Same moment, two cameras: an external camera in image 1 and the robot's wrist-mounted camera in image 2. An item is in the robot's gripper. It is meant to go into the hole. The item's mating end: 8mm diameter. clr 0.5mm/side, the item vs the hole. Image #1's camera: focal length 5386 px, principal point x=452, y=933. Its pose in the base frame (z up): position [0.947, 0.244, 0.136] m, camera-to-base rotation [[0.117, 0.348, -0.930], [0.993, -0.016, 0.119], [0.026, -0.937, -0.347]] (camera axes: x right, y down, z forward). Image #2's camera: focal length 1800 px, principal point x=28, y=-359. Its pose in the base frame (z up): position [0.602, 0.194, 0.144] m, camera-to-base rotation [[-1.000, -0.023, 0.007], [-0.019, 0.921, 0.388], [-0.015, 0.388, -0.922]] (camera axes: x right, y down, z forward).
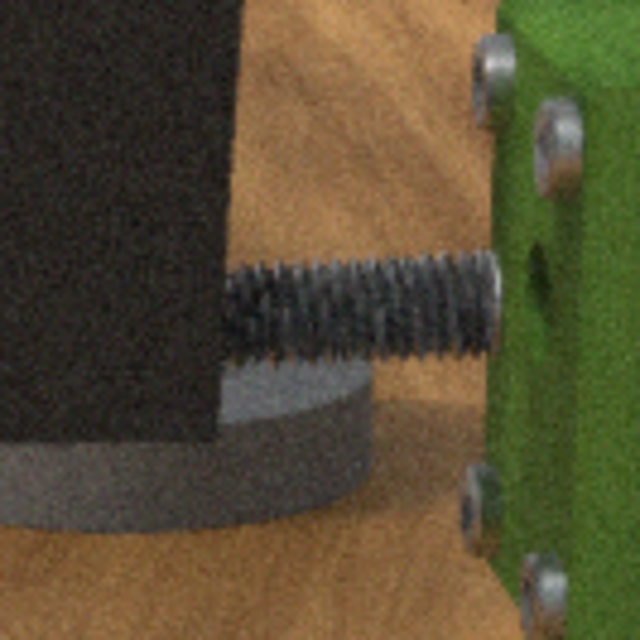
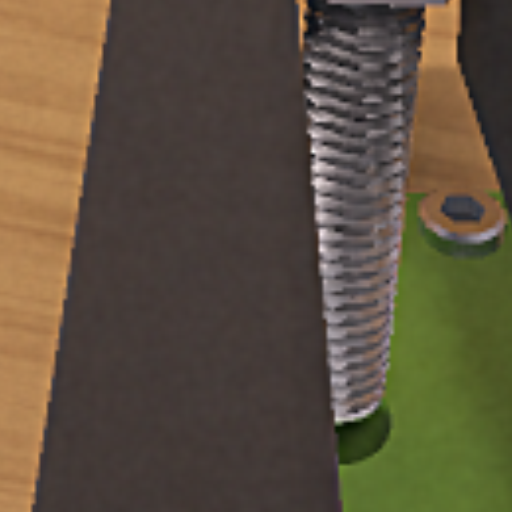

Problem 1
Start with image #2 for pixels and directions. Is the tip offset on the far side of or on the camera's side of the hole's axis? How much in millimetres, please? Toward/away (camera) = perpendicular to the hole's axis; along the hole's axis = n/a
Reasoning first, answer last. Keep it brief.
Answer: Image #2: tip at x=329, y=384, hole at x=328, y=415
Image #1: tip at x=496, y=304, hole at x=537, y=303
Let g be the gap along the axis, d the offset away from image #2's camera, and s the offset to the right in image #2
s ≈ 0.0 mm
In image #2 it looks 2.0 mm out along the axis: 0.7 g + 0.72 d = 2.0
In image #1 it looks 2.9 mm out along the axis: 0.98 g + 0.08 d + 0.18 s = 2.9
Solving: g = 3.0 mm, d = -0.1 mm
Answer: 0.1 mm to the camera's side

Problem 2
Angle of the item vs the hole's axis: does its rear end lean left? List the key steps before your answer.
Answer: Tip at x=329, y=384
30 mm back along its center line: x=363, y=21
If it were straight, that would be at x=337, y=33
The difference has a component of 26.1 px right
At about 15.56 px/mm, that's 26.1 / 15.56 = 1.7 mm
Its rear end leans asin(1.7 / 30) = 3° that way, so its tip points left
Answer: no

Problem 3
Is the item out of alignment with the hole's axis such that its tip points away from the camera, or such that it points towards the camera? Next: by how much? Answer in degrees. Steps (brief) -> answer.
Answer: If it were straight, the item would be seen about 45° from end-on
It's seen about 48° from end-on
Its rear end leans 48 - 45 = 3° away from the camera, so its tip points towards the camera
Answer: 3° towards
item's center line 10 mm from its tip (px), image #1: x=354, y=310
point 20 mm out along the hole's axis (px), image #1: x=256, y=308
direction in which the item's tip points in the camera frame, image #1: [0.99, -0.06, 0.11]
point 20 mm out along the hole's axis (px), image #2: x=333, y=192
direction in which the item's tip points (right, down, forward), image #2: [-0.02, 0.94, 0.35]
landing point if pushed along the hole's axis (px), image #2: x=328, y=415
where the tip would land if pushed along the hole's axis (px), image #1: x=537, y=303

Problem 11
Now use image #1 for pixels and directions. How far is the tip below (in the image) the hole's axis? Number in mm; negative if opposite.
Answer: 0.0

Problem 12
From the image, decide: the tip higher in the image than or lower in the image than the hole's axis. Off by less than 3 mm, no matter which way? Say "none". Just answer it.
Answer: none

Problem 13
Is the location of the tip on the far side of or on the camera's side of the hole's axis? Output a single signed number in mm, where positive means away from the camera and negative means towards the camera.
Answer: 0.0
